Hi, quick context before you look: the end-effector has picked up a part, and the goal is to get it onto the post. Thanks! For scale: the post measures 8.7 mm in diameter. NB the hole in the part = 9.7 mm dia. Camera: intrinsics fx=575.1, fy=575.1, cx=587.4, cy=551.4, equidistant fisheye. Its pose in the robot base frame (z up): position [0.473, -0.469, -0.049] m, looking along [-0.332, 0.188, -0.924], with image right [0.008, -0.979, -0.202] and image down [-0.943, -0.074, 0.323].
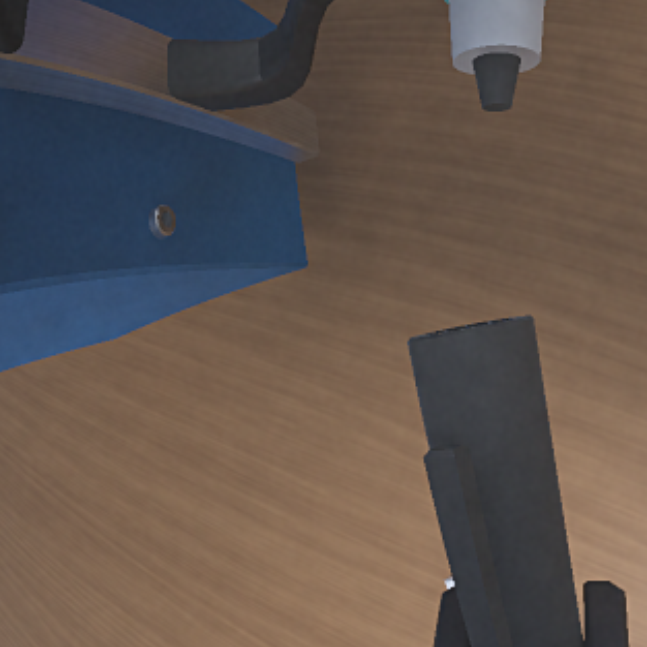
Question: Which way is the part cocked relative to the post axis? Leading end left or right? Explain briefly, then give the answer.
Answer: Leading end at (469,325)
30 mm back along its center line: (517,576)
If it were straight, that would be at (490,578)
The difference has a component of 26.5 px right
At about 8.18 px/mm, that's 26.5 / 8.18 = 3.2 mm
Its rear end leans asin(3.2 / 30) = 6° that way, so its leading end points left
=> Left
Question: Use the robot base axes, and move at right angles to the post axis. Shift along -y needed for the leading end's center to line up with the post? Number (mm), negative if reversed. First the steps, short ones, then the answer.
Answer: Move right ≈ 3.2 mm, along [0.04, -0.93, -0.37]
Move farther from the camera ≈ -8.9 mm, along [0.11, 0.37, -0.92]
y: 3.2 × -0.93 + -8.9 × 0.37 = -6.3 mm
=> 6.3
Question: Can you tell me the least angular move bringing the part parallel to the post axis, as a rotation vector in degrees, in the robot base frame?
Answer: [1, 1, -6]
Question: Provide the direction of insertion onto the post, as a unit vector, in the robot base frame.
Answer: [0.99, 0.00, 0.12]
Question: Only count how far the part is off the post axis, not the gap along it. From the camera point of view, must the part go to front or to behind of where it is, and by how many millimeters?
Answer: To front, 8.9 mm
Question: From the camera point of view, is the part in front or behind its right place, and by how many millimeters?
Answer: Behind, 8.9 mm
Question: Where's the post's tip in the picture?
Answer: (496,107)
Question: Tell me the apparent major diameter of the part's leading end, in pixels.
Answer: 128 px
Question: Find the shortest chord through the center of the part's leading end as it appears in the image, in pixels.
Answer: 4 px
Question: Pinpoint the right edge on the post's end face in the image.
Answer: (511,107)
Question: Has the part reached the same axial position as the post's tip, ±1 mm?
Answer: No
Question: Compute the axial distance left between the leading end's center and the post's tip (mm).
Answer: 21.1 mm
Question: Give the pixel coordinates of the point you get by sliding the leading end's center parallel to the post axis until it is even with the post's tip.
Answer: (463,134)
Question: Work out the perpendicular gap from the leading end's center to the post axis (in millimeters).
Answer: 9.5 mm
